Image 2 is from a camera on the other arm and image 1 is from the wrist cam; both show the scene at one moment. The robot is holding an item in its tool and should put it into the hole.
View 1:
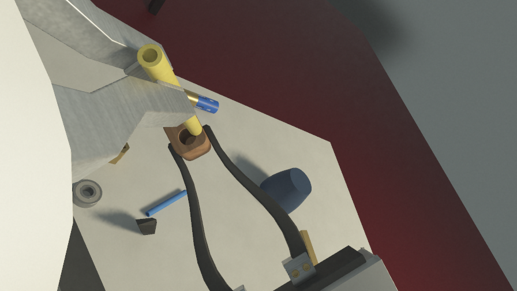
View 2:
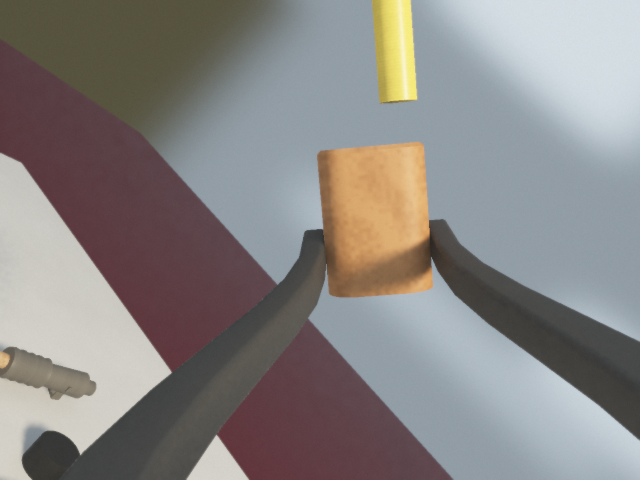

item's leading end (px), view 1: [195, 129]
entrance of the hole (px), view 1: [187, 136]
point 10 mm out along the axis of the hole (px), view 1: [184, 132]
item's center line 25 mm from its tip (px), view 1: [188, 117]
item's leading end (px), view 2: [398, 101]
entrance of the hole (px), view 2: [368, 146]
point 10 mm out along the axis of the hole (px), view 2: [364, 94]
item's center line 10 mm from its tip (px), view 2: [394, 48]
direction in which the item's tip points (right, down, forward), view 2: [0.09, 0.99, 0.13]
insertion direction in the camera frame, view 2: [0.09, 0.99, 0.13]
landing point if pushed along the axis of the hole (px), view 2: [401, 143]
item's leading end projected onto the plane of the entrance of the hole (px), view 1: [197, 132]
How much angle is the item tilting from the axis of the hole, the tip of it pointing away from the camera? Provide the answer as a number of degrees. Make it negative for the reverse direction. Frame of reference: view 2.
0.0
